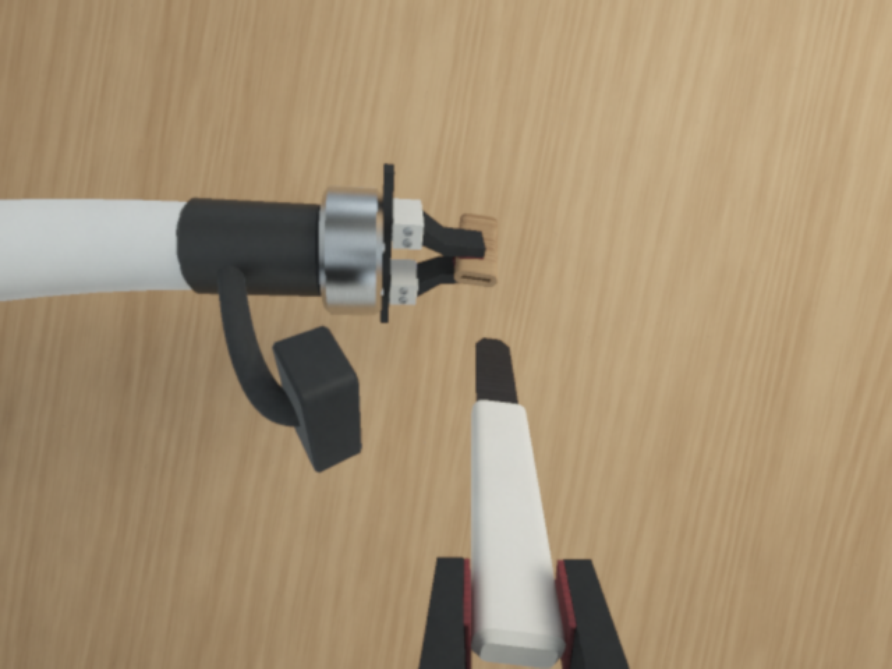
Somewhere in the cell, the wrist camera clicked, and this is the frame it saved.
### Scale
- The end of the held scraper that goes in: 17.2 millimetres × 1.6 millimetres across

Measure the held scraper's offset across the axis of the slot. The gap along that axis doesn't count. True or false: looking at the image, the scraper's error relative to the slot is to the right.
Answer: True

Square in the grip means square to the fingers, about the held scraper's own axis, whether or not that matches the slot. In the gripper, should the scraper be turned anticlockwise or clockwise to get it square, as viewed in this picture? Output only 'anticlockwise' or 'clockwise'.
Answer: anticlockwise

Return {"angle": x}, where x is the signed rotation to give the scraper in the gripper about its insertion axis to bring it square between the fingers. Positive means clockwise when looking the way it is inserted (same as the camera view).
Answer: {"angle": -9}

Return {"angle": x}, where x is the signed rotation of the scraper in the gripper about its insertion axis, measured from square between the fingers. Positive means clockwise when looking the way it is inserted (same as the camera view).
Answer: {"angle": 9}

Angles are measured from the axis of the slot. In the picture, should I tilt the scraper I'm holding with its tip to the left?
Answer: No

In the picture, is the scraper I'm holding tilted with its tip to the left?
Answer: Yes

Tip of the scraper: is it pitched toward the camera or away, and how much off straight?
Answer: Away, 19°

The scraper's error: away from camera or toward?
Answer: Toward the camera.
